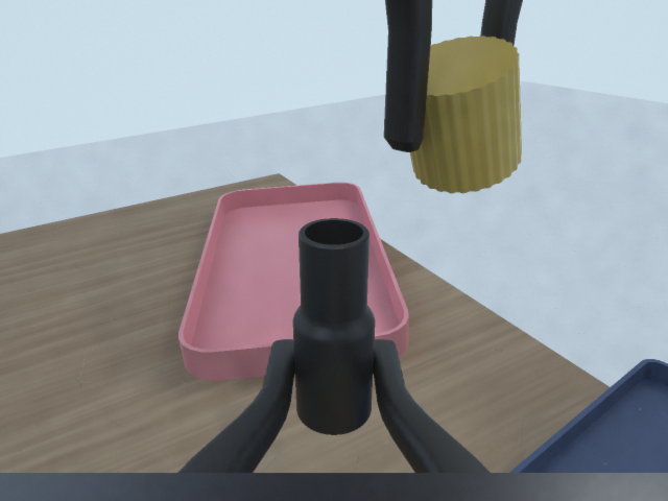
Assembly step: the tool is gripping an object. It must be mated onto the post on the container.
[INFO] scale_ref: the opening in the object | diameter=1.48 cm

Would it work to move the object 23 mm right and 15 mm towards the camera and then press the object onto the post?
No. That move goes the wrong way. Swing the object's rear end 13° right and 18° away from the camera, pivoting on its leading end. Move the object 23 mm left and 15 mm towards the camera. Then push it straight on.
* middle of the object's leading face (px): (465, 159)
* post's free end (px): (333, 231)
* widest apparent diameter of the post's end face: 71 px
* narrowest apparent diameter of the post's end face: 30 px
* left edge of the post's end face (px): (298, 229)
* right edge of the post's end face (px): (369, 234)
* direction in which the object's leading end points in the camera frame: [0.26, 0.70, 0.66]
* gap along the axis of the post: 10 mm
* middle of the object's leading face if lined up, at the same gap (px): (333, 180)
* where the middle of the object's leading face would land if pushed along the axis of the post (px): (460, 207)
